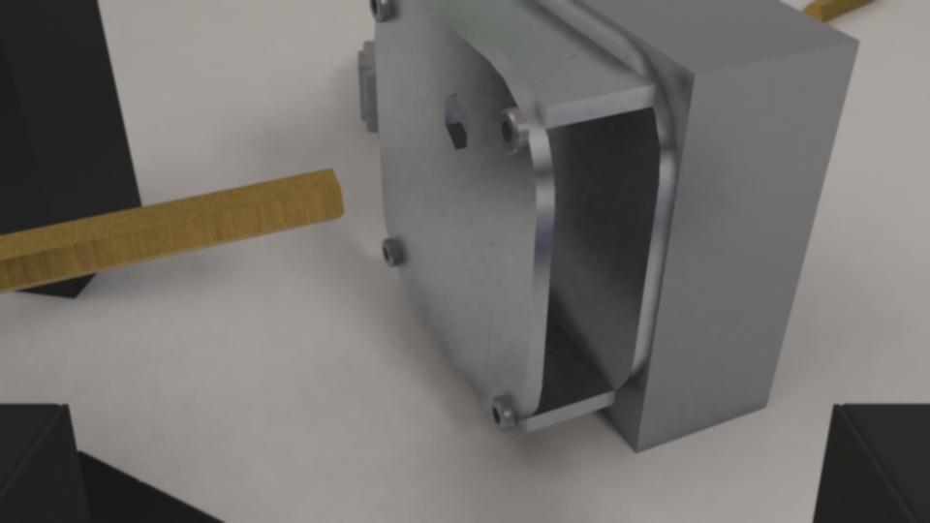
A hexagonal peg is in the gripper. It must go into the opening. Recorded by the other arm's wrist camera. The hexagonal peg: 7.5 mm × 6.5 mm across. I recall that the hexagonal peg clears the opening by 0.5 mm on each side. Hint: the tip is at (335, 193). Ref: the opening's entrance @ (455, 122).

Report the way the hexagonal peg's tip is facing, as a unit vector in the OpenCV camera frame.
[0.91, -0.23, 0.34]
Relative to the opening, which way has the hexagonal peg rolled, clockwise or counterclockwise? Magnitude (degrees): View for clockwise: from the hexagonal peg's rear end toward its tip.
counterclockwise, 11°
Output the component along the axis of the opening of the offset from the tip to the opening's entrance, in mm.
18.2 mm
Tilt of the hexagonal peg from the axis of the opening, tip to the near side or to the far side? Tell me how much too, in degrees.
0°
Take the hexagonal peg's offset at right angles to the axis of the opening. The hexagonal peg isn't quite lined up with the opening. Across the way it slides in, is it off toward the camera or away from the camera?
away
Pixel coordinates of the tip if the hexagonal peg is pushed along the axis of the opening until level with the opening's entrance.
(456, 167)
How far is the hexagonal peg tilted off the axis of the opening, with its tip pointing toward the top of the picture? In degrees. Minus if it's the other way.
0
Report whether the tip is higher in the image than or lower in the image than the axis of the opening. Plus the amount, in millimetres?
lower, 6.2 mm
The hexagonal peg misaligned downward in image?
Yes
